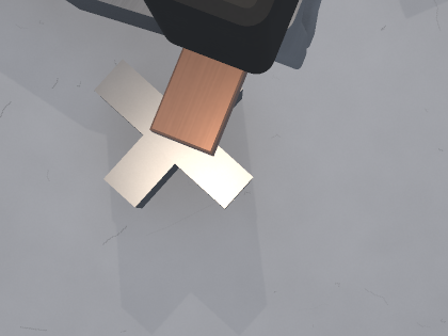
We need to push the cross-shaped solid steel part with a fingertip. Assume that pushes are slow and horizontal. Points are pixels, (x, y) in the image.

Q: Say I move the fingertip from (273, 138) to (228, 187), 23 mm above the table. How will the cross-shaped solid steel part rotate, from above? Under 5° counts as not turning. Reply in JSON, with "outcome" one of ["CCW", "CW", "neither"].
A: {"outcome": "CW"}
